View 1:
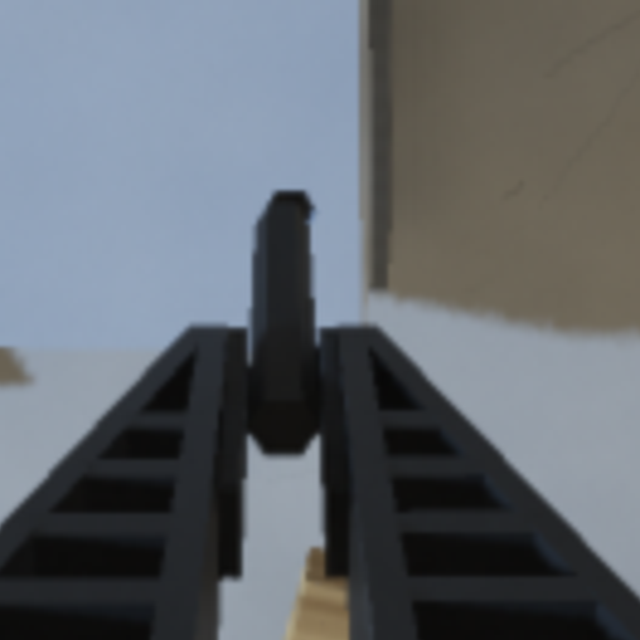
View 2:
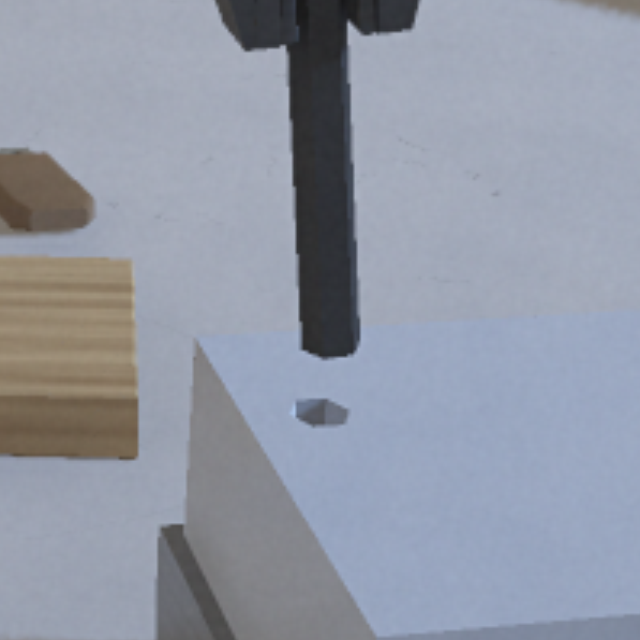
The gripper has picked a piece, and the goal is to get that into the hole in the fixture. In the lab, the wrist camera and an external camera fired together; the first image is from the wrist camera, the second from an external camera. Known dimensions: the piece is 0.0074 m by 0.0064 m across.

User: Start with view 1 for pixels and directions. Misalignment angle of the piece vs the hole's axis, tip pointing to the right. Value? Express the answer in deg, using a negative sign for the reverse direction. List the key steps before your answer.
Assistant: Tip at (282, 226)
50 mm back along its center line: (283, 411)
If it were straight, that would be at (229, 407)
The difference has a component of 53.1 px to the right
At about 9.97 px/mm, that's 53.1 / 9.97 = 5.3 mm
Its tail end leans asin(5.3 / 50) = 6° that way, so its tip points to the left
Answer: -6

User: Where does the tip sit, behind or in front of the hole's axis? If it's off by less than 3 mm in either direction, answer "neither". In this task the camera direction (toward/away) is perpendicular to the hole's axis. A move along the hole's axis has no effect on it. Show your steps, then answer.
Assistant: View 1: tip at (282, 226), hole at (290, 212)
View 2: tip at (330, 345), hole at (320, 412)
Let g be the gap along the axis, d the offset away from view 1's camera, and s the offset to the right in view 1
s ≈ -0.6 mm
In view 1 it looks 2.0 mm out along the axis: 0.36 g + 0.93 d = 2.0
In view 2 it looks 7.9 mm out along the axis: 0.89 g + 0.46 d - 0.03 s = 7.9
Solving: g = 9.7 mm, d = -1.6 mm
Answer: neither

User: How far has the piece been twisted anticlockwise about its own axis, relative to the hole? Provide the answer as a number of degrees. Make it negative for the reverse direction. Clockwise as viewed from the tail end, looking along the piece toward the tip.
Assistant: -2
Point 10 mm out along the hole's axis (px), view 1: (283, 239)
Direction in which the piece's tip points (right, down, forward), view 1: [0.00, -0.49, 0.87]
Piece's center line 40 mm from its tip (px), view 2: (316, 30)
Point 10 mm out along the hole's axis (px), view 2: (325, 336)
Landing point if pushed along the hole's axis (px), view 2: (325, 419)
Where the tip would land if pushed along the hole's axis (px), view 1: (289, 200)

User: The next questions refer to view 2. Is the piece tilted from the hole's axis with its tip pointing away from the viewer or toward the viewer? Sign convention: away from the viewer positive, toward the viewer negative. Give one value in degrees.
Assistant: 2

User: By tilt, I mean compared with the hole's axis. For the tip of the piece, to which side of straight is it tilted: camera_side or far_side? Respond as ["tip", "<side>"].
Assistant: ["tip", "far_side"]

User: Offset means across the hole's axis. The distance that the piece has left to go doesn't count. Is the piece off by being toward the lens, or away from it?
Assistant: Toward the lens, 1.6 mm.
